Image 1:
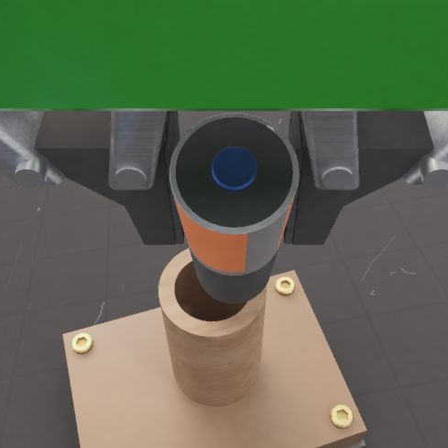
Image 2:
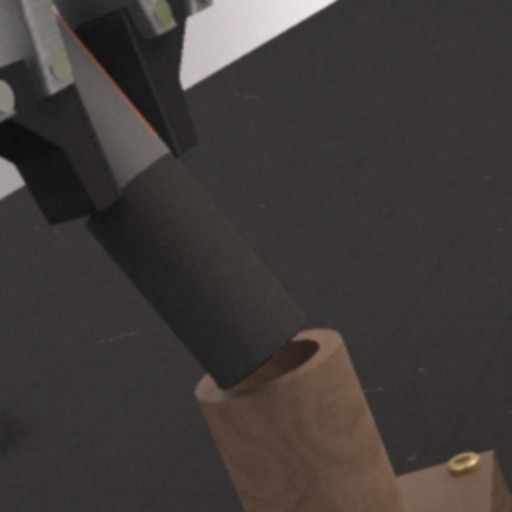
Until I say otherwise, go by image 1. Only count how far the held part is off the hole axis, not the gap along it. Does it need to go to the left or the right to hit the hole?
left

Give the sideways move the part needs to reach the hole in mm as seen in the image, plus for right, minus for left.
-5.3 mm

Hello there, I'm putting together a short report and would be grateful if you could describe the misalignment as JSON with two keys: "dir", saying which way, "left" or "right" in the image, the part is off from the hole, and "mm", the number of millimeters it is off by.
{"dir": "right", "mm": 5.3}

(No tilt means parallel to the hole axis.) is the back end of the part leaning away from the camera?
no

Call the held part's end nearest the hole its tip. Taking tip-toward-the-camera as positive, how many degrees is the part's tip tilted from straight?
-21 degrees

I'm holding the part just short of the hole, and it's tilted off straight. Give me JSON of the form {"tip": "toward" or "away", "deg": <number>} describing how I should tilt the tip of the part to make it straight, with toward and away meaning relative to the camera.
{"tip": "toward", "deg": 21}

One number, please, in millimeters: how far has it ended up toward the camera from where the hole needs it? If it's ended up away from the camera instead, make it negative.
-3.7 mm
